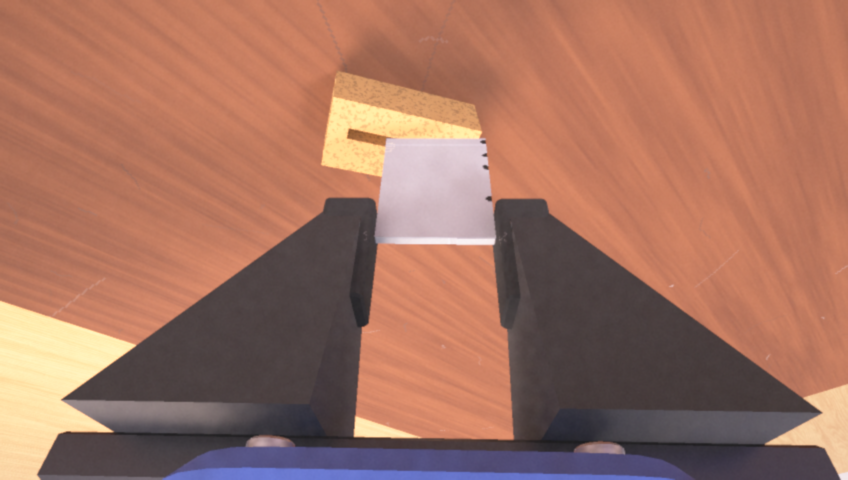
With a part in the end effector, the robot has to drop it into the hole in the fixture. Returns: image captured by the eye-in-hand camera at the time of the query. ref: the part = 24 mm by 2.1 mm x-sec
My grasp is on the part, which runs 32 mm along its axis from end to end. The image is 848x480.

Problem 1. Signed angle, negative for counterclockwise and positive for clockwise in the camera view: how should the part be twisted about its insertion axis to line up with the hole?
18°
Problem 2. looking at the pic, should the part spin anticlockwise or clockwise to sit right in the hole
clockwise
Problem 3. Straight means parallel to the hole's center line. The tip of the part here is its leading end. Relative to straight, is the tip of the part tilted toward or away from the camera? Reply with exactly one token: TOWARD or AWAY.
TOWARD
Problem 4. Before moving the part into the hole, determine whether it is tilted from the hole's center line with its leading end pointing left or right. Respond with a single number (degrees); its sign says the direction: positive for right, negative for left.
6
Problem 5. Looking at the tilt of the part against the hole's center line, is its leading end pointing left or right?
right
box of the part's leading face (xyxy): [386, 137, 485, 145]
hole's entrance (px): [393, 143]
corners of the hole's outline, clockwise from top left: [348, 128], [438, 147], [435, 157], [346, 138]
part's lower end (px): [435, 141]
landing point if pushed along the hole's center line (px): [431, 115]
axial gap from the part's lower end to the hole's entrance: 12 mm
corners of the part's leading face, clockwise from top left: [386, 137], [485, 138], [484, 145], [387, 144]
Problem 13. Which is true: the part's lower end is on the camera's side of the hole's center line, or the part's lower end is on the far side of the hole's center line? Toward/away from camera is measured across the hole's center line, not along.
camera's side
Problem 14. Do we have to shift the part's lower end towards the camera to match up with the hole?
no
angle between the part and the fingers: 0°
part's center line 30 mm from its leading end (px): [435, 233]
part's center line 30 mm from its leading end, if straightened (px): [450, 228]
